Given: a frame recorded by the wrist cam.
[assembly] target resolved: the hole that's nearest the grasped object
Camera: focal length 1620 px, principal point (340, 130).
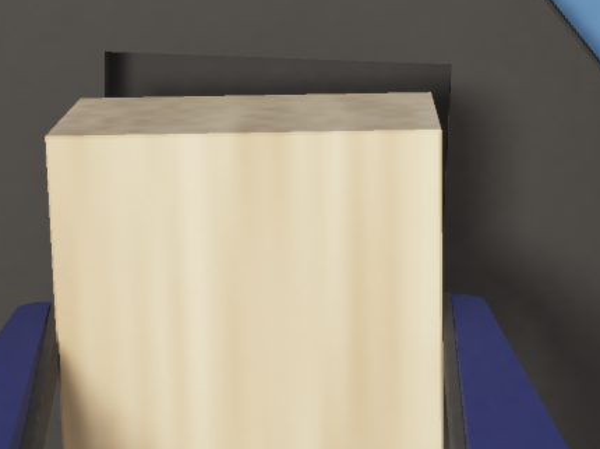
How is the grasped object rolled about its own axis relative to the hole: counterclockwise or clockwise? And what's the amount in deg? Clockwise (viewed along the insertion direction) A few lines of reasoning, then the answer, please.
Across its leading end, its midline runs from (89, 266) to (432, 260)
Matched to the hole, that would run from (89, 258) to (431, 269)
So it's rolled about 3° counterclockwise
So: Counterclockwise, 3 degrees

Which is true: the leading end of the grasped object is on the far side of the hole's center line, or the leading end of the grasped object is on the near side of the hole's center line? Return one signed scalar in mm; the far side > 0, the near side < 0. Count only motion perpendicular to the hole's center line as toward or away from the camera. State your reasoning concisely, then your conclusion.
Leading end at (260, 263), hole at (274, 223)
Gap along the axis ≈ 12.1 mm
Pushed straight in, it lands at (268, 231)
Its miss has a component of 9.5 px to the far side
Scale that way ≈ 7.36 px/mm
Offset = 9.5 / 7.36 = 1.3 mm
So: 1.3

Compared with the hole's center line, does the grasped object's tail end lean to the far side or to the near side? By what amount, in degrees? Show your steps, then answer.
If it were straight, the grasped object would be seen about 20° from end-on
It's seen about 16° from end-on
Its tail end leans 20 - 16 = 4° to the near side, so its leading end points to the far side
So: Near side, 4 degrees

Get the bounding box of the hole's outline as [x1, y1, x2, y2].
[104, 51, 451, 386]

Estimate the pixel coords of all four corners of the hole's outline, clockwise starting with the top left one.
(104, 51), (451, 64), (435, 386), (106, 372)

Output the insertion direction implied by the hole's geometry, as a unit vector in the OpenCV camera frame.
[0.03, -0.26, 0.96]

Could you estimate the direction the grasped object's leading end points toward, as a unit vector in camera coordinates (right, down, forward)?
[0.01, -0.20, 0.98]

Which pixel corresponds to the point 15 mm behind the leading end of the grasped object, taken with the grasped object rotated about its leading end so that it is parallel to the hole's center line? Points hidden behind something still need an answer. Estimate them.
(250, 308)
